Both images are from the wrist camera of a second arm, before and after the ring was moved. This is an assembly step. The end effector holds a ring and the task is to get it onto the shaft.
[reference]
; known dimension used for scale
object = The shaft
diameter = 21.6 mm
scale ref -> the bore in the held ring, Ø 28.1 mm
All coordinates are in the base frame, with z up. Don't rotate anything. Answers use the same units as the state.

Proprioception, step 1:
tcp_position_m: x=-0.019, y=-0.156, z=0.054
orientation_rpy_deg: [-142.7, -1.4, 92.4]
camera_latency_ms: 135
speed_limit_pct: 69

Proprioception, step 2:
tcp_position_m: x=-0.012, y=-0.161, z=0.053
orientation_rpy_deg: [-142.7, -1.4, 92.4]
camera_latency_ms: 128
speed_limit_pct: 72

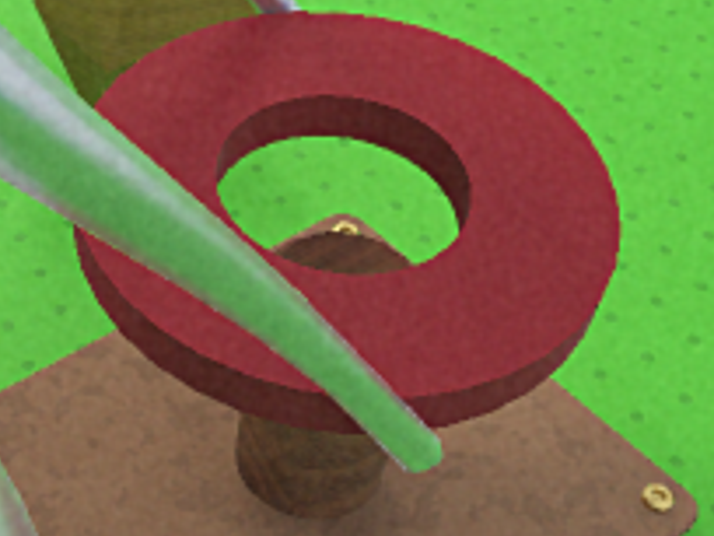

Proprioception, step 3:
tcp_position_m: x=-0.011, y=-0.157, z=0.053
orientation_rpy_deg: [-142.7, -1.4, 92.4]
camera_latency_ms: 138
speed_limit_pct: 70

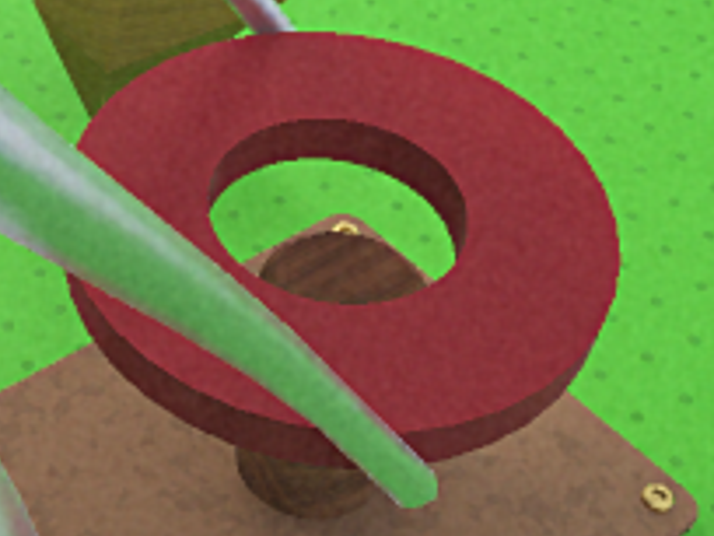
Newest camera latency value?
138 ms
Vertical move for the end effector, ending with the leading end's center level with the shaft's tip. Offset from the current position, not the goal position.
x=0.000, y=0.000, z=-0.015
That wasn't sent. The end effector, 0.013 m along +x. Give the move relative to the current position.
x=0.013, y=0.000, z=0.000
